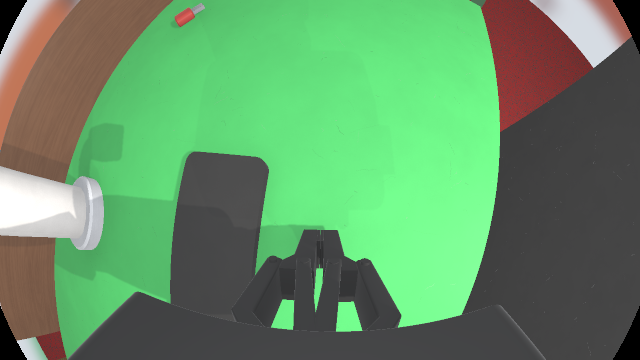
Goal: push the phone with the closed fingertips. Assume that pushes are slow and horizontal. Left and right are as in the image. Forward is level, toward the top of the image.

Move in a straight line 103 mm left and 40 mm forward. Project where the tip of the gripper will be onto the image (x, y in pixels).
(192, 185)

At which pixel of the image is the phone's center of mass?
(210, 251)

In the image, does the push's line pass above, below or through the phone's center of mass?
Above it

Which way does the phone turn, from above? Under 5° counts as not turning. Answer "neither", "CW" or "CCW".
CCW
